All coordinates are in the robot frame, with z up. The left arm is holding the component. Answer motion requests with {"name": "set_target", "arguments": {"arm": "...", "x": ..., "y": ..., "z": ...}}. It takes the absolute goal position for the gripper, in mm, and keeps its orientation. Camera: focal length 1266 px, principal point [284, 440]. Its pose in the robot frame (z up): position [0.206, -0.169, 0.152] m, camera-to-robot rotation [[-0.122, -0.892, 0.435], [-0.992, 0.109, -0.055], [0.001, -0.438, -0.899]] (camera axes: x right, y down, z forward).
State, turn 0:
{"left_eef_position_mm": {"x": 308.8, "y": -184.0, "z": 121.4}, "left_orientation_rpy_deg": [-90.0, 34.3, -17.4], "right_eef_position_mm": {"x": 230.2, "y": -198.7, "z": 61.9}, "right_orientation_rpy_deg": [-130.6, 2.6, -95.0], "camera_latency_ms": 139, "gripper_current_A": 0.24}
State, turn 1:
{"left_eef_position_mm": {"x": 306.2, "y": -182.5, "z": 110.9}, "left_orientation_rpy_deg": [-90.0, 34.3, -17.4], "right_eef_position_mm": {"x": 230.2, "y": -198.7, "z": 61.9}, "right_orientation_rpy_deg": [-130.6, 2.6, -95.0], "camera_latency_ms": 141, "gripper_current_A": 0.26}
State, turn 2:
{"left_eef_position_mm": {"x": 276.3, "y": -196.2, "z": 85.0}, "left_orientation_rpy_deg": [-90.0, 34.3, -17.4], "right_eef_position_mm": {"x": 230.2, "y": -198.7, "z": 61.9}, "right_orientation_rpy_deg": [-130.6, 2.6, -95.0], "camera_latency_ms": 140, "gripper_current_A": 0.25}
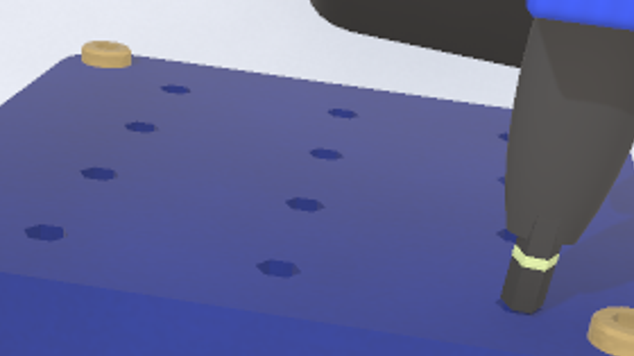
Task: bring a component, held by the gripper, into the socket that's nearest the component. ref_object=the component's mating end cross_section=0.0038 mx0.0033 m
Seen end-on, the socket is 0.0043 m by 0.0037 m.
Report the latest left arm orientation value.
[-90.0, 34.3, -17.4]

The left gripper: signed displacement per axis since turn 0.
{"x": -32.5, "y": -12.2, "z": -36.4}
